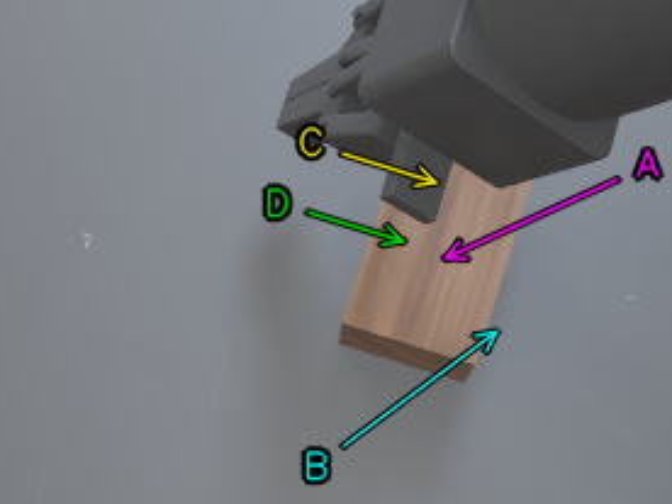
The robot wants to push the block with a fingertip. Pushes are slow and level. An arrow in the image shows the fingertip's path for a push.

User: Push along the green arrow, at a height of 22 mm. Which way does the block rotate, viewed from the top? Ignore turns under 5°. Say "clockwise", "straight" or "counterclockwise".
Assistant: straight
